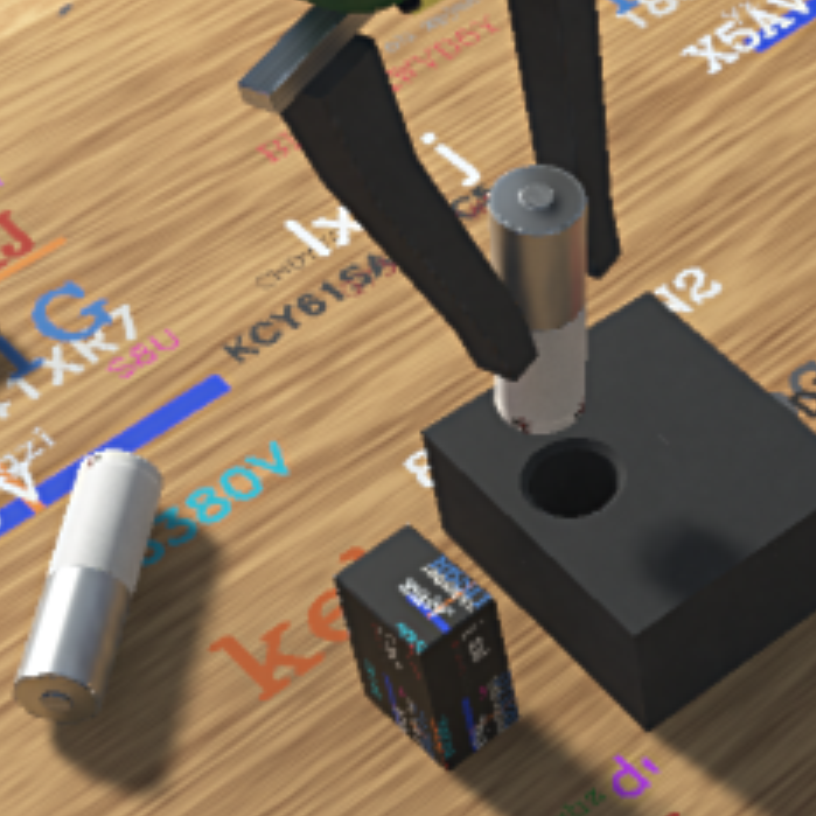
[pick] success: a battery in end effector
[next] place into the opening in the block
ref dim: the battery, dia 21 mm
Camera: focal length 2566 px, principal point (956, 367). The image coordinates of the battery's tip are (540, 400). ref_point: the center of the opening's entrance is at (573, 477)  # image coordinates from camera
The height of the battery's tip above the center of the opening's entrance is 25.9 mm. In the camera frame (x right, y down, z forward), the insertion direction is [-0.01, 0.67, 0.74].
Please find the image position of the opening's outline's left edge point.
(528, 485)
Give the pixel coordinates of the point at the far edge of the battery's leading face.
(535, 366)
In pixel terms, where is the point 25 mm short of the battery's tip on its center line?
(539, 332)
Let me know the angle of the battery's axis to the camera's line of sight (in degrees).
39
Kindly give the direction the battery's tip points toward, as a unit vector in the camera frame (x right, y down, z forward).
[-0.11, 0.63, 0.77]
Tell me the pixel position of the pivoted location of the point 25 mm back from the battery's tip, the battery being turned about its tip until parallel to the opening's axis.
(529, 328)
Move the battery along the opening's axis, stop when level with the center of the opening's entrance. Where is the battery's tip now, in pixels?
(552, 470)
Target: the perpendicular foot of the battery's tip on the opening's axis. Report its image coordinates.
(562, 407)
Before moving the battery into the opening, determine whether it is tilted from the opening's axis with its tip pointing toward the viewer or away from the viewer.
Away
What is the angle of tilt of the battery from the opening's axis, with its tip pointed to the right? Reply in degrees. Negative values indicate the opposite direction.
-5
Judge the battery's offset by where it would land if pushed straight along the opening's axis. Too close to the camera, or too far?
Too far.
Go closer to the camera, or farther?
Closer.
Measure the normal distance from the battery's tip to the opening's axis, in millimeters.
5.8
